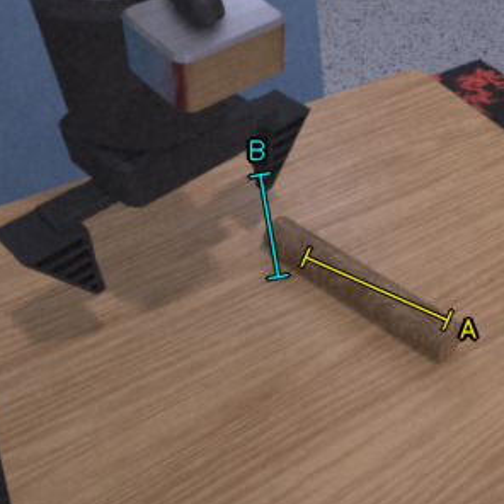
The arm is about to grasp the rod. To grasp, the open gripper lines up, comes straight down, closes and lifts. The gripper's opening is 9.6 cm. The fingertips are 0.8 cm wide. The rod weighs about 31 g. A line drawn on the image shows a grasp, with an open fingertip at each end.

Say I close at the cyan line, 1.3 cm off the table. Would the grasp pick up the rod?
No
